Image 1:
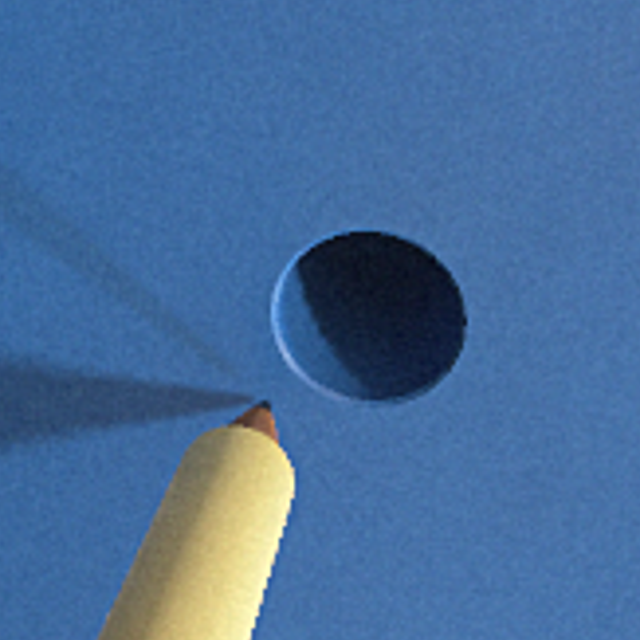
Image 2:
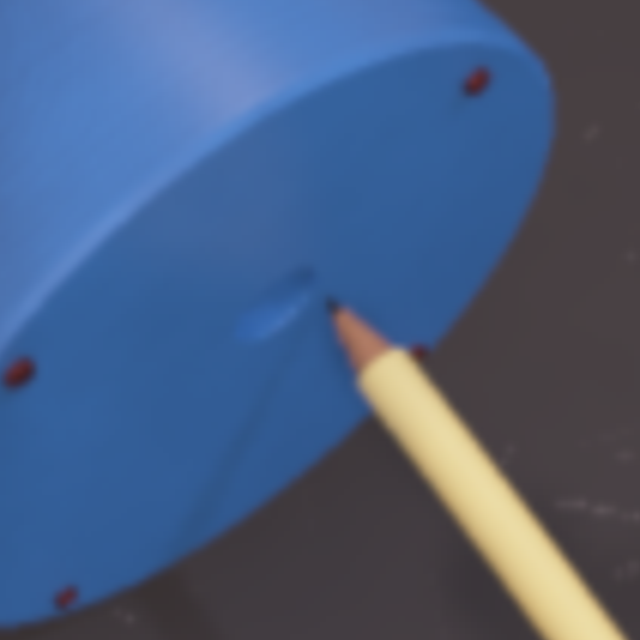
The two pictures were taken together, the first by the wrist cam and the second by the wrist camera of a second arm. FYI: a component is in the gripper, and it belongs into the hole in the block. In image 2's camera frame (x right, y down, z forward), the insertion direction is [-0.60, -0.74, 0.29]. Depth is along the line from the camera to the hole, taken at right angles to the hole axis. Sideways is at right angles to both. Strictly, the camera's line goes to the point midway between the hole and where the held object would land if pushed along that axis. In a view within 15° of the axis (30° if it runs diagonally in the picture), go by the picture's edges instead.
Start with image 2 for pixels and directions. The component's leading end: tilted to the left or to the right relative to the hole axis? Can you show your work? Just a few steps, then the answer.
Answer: Leading end at [326, 298]
50 mm back along its center line: [511, 540]
If it were straight, that would be at [531, 526]
The difference has a component of 24.6 px to the left
At about 6.53 px/mm, that's 24.6 / 6.53 = 3.8 mm
Its back end leans asin(3.8 / 50) = 4° that way, so its leading end points to the right
So: Right
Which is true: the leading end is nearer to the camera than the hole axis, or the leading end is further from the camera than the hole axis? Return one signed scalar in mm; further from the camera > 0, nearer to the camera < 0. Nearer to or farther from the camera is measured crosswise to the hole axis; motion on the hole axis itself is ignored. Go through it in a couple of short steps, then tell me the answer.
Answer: Image 2: leading end at [326, 298], hole at [276, 305]
Image 1: leading end at [264, 404], hole at [367, 319]
Let g be the gap along the axis, d the offset away from image 2's camera, and s the offset to the right in image 2
s ≈ 6.7 mm
In image 2 it looks 4.6 mm out along the axis: 0.93 g + 0.38 d - 0.01 s = 4.6
In image 1 it looks -6.5 mm across the axis (right is positive): -0.93 d + 0.36 s = -6.5
Solving: g = 1.1 mm, d = 9.6 mm
So: +9.6
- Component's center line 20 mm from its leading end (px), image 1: [225, 506]
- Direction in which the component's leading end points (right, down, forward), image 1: [0.17, -0.29, 0.94]
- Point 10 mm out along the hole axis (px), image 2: [316, 350]
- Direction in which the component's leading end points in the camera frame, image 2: [-0.53, -0.79, 0.31]
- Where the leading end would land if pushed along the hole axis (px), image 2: [322, 293]
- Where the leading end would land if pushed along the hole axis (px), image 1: [267, 398]
